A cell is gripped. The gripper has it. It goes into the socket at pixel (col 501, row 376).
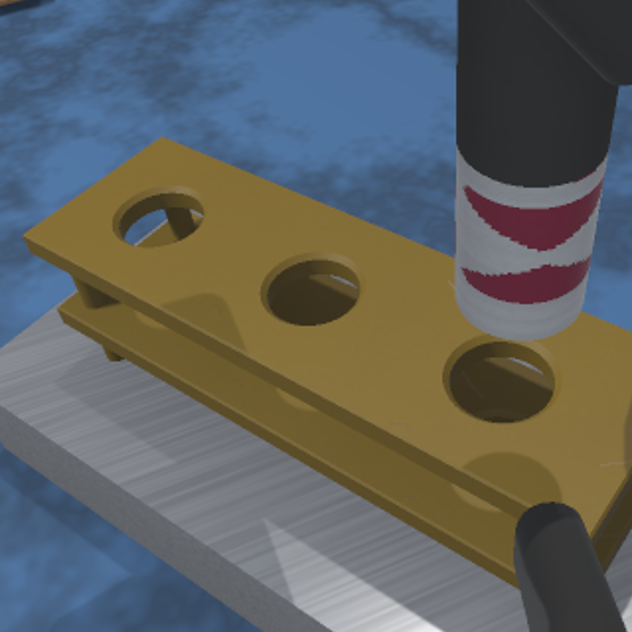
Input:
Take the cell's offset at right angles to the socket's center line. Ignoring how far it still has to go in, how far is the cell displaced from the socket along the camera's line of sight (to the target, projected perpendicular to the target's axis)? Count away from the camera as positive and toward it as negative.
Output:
-13.1 mm
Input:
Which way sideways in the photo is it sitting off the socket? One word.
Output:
right
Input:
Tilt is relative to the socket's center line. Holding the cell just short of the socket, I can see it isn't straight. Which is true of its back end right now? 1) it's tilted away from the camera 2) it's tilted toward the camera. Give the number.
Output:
2
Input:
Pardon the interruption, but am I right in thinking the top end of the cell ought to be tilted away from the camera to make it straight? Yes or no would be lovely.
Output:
Yes
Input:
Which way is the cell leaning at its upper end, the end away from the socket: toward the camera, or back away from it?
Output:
Toward the camera
